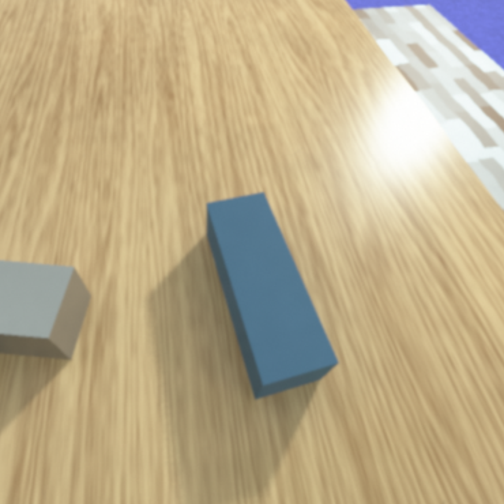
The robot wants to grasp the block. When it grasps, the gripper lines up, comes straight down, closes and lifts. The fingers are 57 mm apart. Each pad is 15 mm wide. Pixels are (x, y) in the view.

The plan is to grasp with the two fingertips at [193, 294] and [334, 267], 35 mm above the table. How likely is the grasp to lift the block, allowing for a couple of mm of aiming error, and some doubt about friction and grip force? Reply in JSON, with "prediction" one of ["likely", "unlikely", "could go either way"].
{"prediction": "unlikely"}
